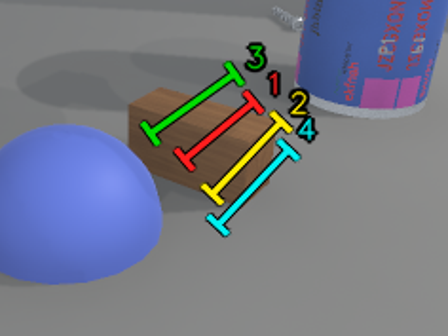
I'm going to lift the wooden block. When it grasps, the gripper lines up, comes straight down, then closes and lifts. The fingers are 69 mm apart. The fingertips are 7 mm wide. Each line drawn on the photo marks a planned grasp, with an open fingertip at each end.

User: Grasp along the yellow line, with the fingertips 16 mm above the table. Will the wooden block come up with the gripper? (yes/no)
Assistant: yes
